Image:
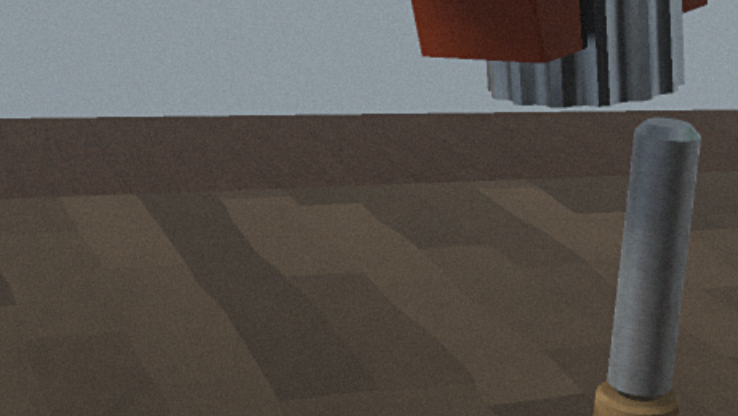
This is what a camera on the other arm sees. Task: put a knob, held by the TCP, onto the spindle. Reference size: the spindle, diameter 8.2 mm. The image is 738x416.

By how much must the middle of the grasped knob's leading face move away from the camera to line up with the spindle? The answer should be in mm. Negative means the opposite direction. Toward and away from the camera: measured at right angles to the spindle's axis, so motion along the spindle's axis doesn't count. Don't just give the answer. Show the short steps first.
Lower end at (586, 86), spindle at (669, 123)
Gap along the axis ≈ 4.5 mm
Pushed straight on, it lands at (582, 123)
Its miss has a component of 9.5 px towards the camera
Scale that way ≈ 1.71 px/mm
Offset = 9.5 / 1.71 = 5.6 mm
=> 5.6
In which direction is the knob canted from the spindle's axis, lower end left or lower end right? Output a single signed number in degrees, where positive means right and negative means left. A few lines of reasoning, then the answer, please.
Lower end at (586, 86)
10 mm back along its center line: (582, 3)
If it were straight, that would be at (594, 3)
The difference has a component of 12.3 px left
At about 8.47 px/mm, that's 12.3 / 8.47 = 1.5 mm
Its upper end leans asin(1.5 / 10) = 9° that way, so its lower end points right
=> 9
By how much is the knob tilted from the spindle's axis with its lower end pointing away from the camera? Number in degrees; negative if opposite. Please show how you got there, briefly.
If it were straight, the knob would be seen about 79° from end-on
It's seen about 78° from end-on
Its upper end leans 79 - 78 = 1° towards the camera, so its lower end points away from the camera
=> 1
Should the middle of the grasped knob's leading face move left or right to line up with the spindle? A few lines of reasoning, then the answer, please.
Lower end at (586, 86), spindle at (669, 123)
Gap along the axis ≈ 4.5 mm
Pushed straight on, it lands at (582, 123)
Its miss has a component of 86.2 px left
Scale that way ≈ 8.23 px/mm
Offset = 86.2 / 8.23 = 10.5 mm
=> right
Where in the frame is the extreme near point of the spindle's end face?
(669, 127)
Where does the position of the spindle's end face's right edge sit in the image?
(691, 125)
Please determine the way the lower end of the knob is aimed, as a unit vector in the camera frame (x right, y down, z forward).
[0.05, 0.98, 0.19]
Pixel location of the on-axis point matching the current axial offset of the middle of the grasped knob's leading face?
(673, 87)
